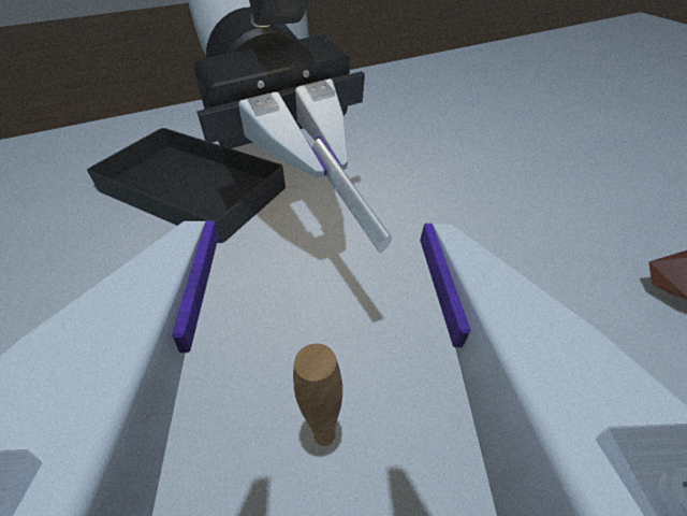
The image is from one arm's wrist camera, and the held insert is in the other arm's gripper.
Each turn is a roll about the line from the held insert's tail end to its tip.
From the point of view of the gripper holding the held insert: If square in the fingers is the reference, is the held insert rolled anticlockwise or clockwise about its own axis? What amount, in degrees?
anticlockwise, 16.4°
